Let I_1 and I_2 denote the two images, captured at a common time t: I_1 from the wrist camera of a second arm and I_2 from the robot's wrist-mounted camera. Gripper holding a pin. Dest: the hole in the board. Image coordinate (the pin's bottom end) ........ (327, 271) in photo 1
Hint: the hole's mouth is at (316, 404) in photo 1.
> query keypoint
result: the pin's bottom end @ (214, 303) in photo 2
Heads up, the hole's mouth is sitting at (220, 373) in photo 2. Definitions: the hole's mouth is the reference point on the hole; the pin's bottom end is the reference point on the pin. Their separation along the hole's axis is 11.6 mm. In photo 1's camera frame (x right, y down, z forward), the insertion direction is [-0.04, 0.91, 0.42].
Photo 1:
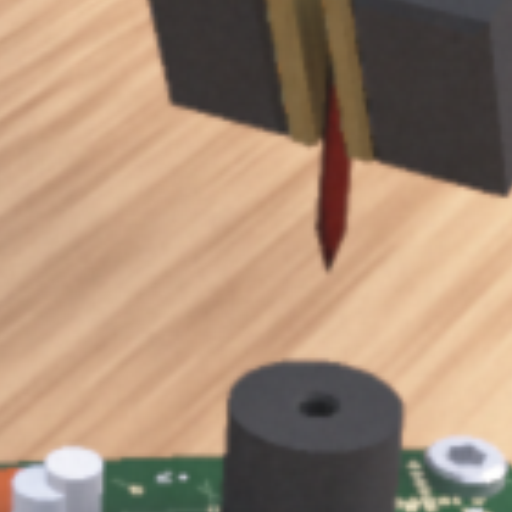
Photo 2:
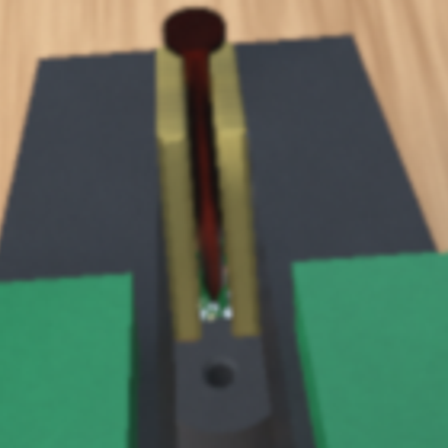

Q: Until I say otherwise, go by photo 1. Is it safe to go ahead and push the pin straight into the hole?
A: Yes. It's lined up and straight, so guide it straight in.
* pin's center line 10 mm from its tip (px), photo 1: (337, 153)
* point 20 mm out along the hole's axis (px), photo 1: (334, 173)
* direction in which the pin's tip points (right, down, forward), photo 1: [-0.04, 0.91, 0.42]
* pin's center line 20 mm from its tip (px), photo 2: (204, 164)
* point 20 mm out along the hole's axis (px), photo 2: (210, 248)
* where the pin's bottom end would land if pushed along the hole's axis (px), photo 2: (220, 373)
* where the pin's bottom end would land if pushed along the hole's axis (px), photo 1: (317, 404)
